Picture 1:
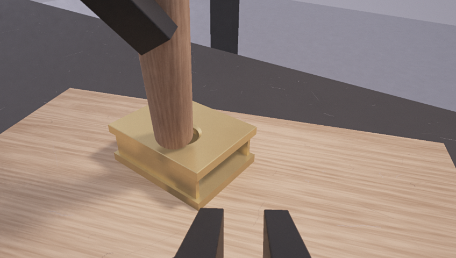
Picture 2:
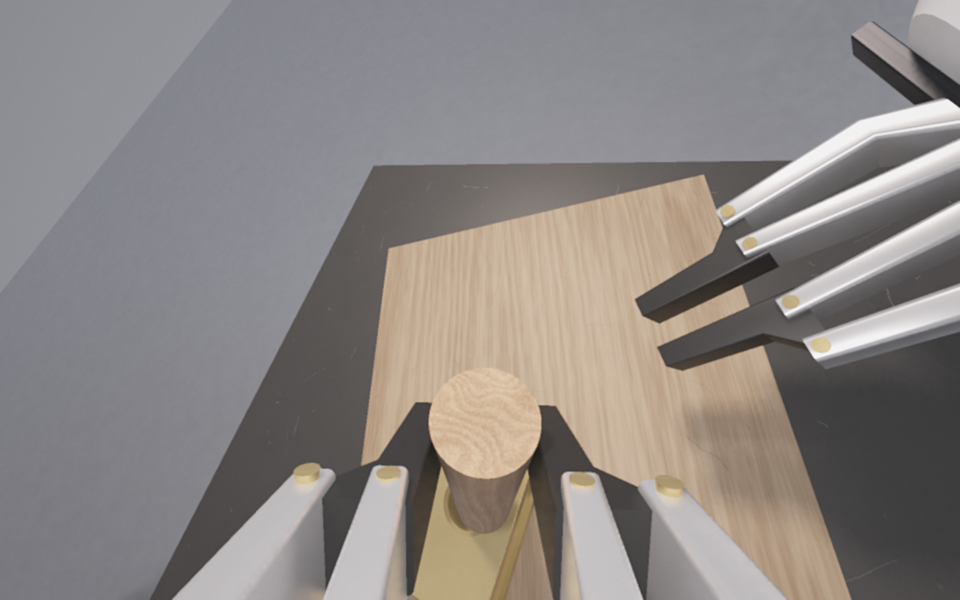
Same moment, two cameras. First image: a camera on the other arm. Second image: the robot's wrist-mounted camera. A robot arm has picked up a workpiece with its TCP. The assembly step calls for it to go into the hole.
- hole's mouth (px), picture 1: [180, 133]
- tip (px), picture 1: [173, 133]
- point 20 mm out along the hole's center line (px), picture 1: [178, 107]
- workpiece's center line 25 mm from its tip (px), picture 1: [171, 108]
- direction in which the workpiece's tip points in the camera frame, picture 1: [-0.07, 0.59, 0.81]
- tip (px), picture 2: [483, 503]
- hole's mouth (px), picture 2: [469, 502]
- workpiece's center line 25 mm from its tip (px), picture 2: [483, 494]
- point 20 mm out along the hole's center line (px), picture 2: [453, 502]
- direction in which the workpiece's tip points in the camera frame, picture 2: [0.03, 0.57, 0.82]
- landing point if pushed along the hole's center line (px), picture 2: [488, 503]
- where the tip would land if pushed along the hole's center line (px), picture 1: [174, 141]
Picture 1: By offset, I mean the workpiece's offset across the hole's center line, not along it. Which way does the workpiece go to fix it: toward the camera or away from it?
Away from the camera, 8.5 mm.
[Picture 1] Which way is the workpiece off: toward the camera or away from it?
Toward the camera, 8.5 mm.
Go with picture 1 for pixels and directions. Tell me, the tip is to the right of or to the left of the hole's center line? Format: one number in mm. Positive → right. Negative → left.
-4.2
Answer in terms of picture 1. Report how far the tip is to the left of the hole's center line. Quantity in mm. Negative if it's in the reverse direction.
4.2
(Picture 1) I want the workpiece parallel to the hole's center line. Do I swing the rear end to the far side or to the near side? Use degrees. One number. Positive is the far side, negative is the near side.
21.2
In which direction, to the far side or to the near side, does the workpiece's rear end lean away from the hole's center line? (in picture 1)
near side
